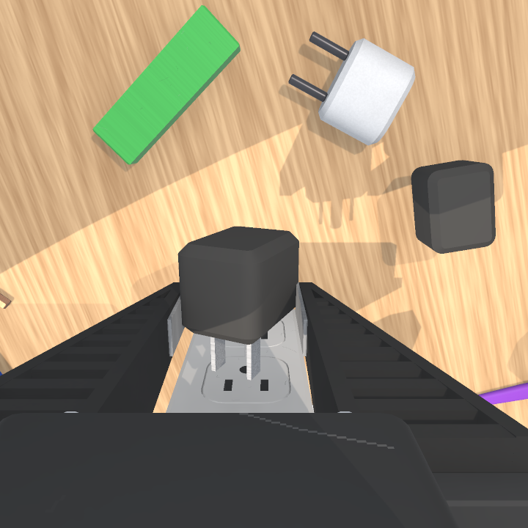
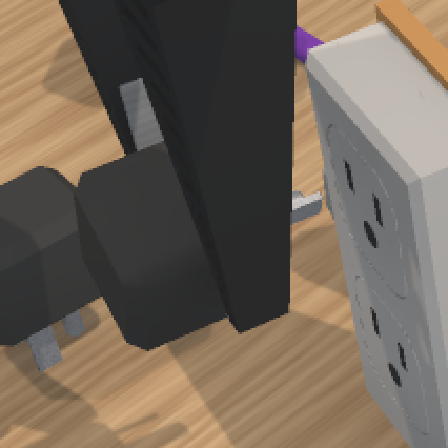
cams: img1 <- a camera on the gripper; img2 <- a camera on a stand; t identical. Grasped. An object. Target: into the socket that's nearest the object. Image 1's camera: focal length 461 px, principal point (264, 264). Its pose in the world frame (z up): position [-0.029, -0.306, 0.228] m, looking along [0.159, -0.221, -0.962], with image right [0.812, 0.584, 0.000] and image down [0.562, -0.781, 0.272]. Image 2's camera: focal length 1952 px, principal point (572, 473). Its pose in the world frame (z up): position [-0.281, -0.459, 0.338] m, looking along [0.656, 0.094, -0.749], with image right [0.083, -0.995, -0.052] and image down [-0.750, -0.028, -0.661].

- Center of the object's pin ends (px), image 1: (243, 364)
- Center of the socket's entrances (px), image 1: (246, 377)
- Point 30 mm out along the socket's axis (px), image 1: (246, 299)
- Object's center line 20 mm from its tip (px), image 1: (242, 307)
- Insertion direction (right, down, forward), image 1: [0.00, 0.96, 0.27]
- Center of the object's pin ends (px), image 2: (304, 186)
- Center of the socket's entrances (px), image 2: (366, 212)
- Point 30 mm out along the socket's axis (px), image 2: (232, 269)
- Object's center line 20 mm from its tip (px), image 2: (211, 225)
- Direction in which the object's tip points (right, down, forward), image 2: [0.86, -0.42, 0.31]
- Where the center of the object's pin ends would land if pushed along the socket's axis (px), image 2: (359, 164)
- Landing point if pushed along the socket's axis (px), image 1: (243, 397)
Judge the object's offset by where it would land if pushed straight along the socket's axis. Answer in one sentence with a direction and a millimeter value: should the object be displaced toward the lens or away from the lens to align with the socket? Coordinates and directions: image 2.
It should be displaced 9 mm away from the lens.
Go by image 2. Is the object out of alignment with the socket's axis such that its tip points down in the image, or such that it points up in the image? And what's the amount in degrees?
0°
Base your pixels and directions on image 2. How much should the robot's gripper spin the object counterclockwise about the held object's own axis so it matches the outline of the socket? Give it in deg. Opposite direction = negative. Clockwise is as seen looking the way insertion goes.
26
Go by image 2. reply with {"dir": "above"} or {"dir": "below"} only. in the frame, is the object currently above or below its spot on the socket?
{"dir": "above"}
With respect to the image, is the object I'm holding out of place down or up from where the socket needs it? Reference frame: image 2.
up
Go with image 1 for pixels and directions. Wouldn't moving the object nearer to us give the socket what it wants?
No
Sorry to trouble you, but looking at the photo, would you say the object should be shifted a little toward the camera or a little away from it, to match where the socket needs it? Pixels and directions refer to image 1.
away
